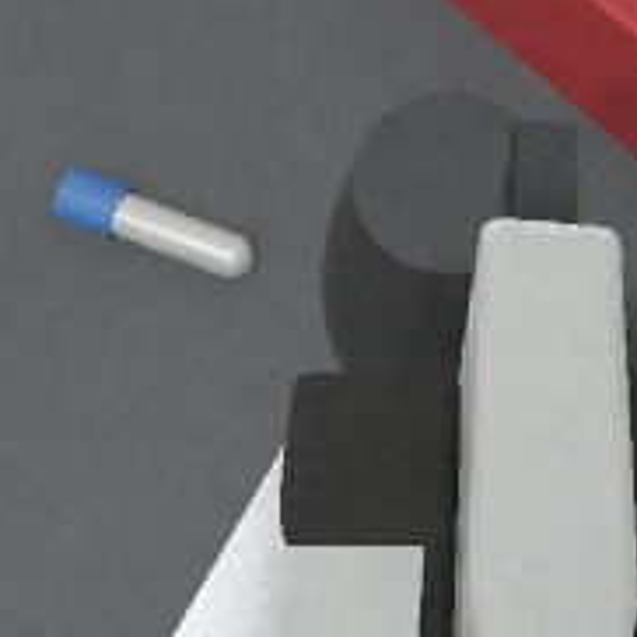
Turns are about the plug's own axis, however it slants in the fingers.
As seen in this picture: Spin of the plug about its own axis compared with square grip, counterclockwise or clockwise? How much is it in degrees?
clockwise, 7 degrees
